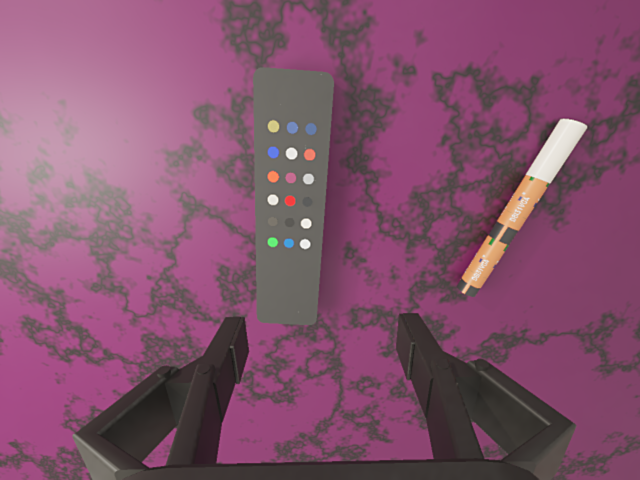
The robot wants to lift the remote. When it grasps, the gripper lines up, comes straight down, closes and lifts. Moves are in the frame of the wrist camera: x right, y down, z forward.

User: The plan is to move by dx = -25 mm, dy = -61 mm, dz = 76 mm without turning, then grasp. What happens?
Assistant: It's held firmly, and lifts cleanly.

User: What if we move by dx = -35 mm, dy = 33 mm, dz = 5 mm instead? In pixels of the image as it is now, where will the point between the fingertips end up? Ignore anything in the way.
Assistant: (255, 391)

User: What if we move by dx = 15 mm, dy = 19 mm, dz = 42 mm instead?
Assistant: (345, 342)
